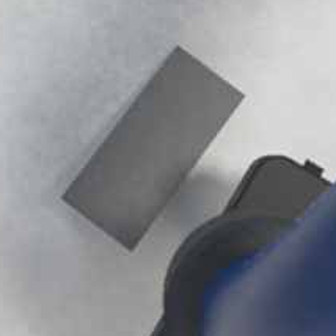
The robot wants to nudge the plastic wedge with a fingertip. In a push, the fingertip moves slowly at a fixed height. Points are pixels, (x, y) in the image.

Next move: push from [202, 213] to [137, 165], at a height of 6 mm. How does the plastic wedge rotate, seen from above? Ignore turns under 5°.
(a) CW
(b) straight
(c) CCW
b
